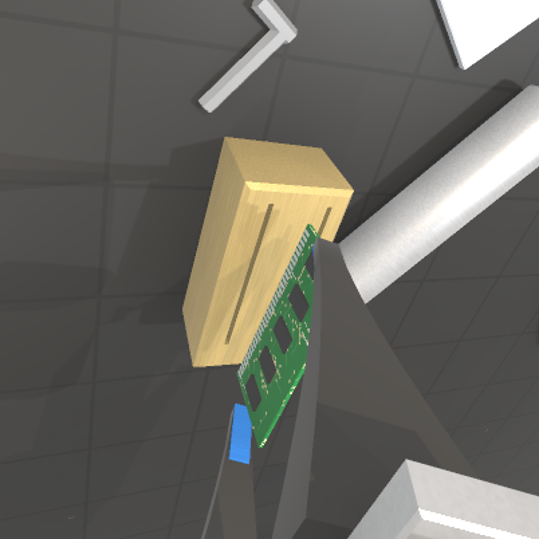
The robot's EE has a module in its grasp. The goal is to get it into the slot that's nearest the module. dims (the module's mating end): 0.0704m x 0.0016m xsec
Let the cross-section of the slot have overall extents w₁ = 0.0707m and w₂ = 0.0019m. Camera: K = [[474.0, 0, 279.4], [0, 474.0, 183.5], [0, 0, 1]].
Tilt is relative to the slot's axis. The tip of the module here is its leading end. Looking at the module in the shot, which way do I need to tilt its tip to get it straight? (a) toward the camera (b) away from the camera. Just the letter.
a
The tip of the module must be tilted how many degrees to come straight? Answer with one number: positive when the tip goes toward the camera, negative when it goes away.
+3°
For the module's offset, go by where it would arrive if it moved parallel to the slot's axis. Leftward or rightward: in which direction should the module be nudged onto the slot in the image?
Leftward
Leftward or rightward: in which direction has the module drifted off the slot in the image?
Rightward
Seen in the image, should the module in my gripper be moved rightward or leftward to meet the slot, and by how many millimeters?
Leftward, 5.4 mm
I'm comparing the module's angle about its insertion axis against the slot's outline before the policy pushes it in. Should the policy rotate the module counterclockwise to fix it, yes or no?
Yes.
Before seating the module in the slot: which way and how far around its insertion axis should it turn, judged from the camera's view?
counterclockwise 7°
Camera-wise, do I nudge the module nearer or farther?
nearer
